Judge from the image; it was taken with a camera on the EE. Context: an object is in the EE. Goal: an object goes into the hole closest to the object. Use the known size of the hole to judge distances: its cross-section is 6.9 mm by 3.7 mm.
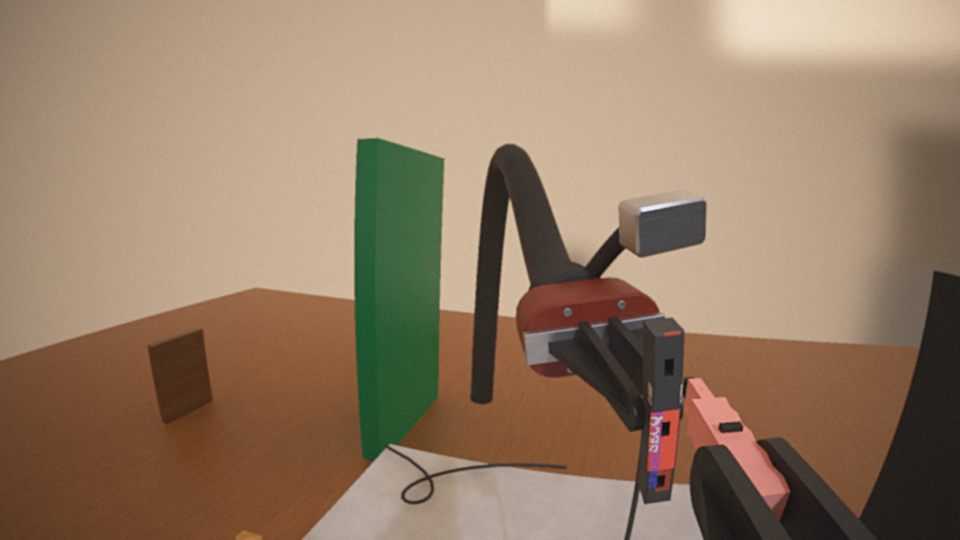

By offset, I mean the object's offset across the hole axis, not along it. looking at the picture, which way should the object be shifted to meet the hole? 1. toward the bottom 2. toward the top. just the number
1
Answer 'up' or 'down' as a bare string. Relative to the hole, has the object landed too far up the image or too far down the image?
up
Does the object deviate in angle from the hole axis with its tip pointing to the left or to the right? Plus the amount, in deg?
Right, 2 degrees
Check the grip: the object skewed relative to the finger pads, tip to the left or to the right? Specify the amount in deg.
Right, 2 degrees
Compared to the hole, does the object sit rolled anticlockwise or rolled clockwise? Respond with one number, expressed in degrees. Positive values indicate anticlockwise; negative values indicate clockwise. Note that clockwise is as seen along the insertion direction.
-5
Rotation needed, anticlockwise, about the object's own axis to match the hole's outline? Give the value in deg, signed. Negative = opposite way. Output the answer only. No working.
5
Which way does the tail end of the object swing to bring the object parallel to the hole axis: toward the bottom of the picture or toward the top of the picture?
Down
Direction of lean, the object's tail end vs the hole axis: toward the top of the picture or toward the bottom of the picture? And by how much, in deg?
Up, 2 degrees
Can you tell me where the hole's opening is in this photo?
(669, 367)
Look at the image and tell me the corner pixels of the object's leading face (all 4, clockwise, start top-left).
(683, 376), (691, 376), (689, 393), (681, 393)
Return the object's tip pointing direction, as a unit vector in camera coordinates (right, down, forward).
[0.16, -0.19, 0.97]
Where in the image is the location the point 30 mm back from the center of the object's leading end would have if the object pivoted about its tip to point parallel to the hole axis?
(719, 433)
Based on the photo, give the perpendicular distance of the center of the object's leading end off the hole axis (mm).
2.0 mm
